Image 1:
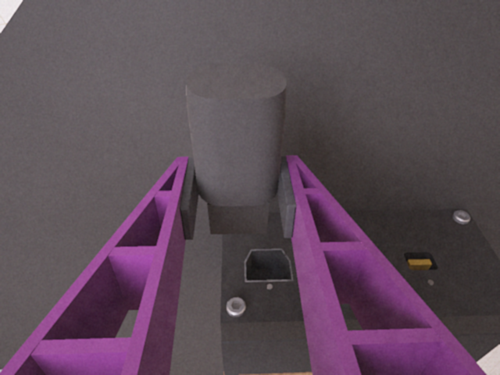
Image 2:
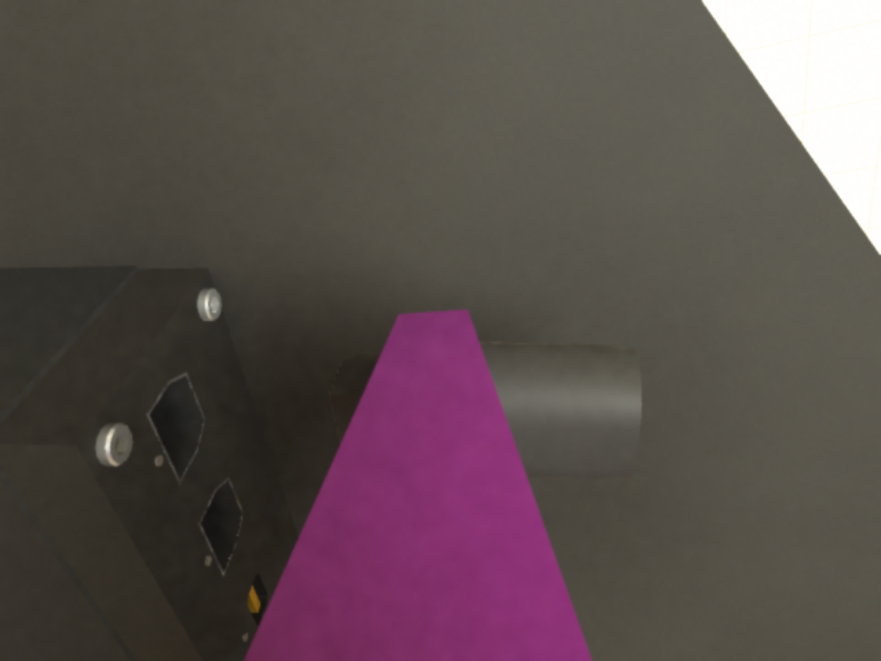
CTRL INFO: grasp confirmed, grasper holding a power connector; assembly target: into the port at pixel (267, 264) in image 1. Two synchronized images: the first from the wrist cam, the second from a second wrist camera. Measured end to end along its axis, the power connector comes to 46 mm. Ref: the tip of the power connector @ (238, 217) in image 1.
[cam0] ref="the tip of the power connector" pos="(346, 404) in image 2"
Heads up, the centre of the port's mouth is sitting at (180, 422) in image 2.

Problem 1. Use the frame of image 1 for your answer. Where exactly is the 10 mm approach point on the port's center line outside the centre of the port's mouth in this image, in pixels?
(269, 249)
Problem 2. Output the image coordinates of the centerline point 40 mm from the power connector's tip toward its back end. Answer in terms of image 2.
(594, 412)
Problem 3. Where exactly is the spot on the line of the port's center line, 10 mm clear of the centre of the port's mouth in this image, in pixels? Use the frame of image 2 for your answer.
(230, 423)
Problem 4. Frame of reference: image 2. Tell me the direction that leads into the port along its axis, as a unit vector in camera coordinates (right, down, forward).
[-0.99, 0.00, 0.13]
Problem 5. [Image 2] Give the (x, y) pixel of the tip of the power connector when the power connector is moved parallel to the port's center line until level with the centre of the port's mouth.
(145, 401)
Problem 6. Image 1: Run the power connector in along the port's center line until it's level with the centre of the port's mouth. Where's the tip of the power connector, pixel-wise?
(239, 279)
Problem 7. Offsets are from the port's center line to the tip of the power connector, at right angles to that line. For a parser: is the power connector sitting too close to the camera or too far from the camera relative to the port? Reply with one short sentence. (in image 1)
It is too close to the camera.
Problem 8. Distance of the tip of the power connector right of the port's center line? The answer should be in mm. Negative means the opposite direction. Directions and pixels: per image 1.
-11
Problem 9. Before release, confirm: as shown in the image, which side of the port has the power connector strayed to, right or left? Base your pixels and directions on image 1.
Left
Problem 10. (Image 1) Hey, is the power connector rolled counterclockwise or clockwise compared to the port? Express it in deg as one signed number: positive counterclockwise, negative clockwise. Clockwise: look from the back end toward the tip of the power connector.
0
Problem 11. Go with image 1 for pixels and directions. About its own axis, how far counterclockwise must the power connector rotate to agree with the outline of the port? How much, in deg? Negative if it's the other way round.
0
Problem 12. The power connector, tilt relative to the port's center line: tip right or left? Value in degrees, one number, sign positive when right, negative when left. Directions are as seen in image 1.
0
